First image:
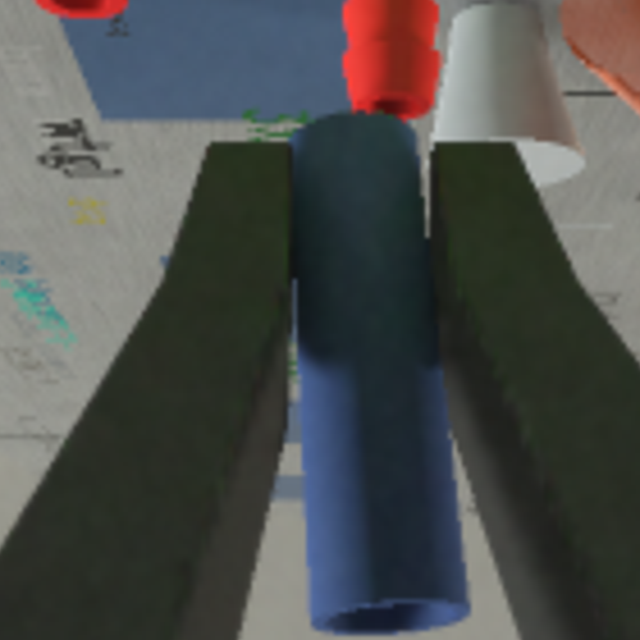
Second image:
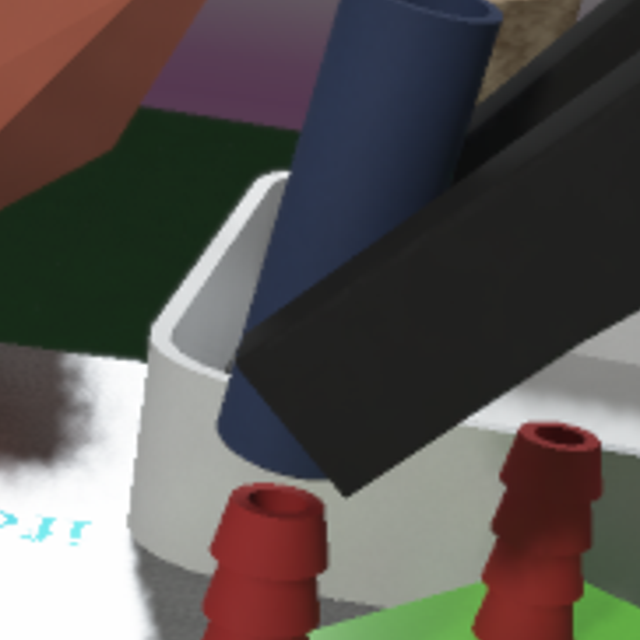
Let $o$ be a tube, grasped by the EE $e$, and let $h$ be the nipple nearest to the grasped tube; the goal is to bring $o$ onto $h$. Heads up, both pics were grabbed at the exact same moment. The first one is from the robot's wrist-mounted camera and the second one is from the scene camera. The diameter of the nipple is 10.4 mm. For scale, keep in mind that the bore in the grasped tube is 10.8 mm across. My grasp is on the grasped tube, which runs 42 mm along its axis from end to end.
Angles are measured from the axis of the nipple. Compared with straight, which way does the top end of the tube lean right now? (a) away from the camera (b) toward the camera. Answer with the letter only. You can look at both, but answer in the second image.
b

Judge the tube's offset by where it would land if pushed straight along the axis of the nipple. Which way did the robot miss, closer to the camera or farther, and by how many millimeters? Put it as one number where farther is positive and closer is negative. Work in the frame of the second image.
+4.1 mm

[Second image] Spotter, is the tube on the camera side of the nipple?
No

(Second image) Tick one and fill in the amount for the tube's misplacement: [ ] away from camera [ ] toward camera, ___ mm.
Away from camera, 4.1 mm

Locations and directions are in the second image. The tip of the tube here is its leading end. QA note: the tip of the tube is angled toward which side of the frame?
Left
